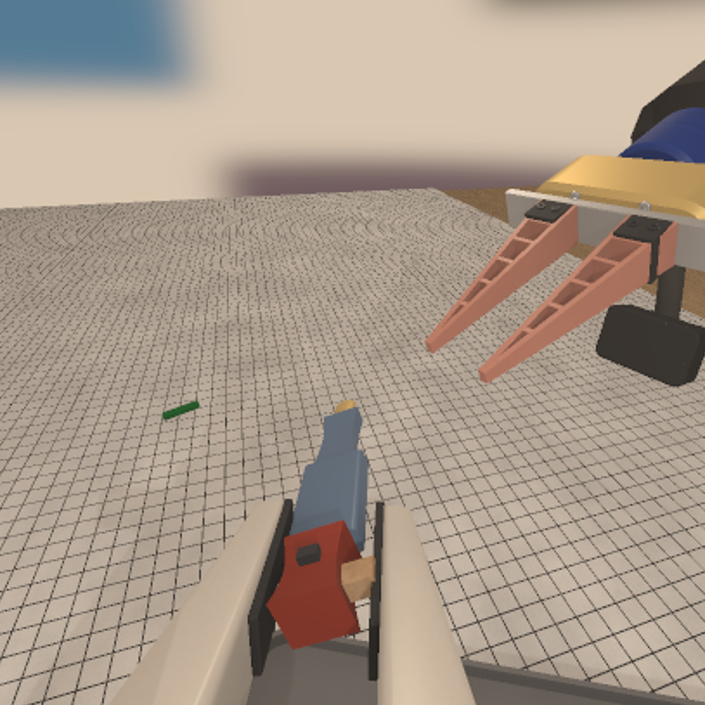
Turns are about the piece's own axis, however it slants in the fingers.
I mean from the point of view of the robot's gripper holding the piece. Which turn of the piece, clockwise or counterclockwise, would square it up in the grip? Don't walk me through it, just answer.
clockwise
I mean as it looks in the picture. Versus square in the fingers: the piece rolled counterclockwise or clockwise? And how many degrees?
21 degrees counterclockwise
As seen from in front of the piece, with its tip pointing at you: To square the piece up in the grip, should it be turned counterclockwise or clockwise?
counterclockwise
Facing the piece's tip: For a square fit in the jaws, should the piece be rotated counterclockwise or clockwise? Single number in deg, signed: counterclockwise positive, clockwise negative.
21
